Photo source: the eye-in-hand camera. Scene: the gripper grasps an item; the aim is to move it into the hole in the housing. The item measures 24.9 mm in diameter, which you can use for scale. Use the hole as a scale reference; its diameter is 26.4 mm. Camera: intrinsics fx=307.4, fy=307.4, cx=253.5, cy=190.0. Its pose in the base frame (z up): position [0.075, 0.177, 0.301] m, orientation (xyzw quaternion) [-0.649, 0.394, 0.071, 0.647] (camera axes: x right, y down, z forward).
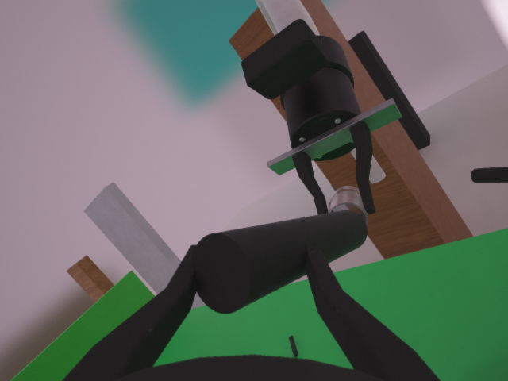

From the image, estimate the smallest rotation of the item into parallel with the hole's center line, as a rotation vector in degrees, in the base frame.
[13, -11, 11]
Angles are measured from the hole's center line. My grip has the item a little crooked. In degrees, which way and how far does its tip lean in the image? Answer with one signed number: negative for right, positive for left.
-19°
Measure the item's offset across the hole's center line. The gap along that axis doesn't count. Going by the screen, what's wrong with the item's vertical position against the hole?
It's high
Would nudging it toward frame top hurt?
Yes
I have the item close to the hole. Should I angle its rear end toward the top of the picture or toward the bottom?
Bottom
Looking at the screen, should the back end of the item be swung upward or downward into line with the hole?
downward
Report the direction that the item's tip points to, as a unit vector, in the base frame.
[0.74, 0.48, -0.47]
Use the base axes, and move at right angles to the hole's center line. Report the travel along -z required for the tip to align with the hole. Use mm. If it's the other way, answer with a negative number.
2.3
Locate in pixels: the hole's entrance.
[347, 222]
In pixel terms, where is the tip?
[346, 230]
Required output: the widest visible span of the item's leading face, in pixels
41
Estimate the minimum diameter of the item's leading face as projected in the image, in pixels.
38
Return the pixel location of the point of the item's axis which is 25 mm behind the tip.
[331, 235]
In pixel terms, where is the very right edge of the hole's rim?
[366, 223]
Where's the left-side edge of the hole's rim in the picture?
[328, 220]
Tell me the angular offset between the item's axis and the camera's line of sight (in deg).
21
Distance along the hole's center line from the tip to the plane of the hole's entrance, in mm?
Can't tell exactly from this far: probably 27 to 51 mm. A closer look would settle it.
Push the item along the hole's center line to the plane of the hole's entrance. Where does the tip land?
[347, 218]
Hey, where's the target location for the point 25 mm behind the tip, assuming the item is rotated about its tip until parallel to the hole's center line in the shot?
[345, 243]
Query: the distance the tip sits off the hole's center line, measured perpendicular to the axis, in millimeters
3.0
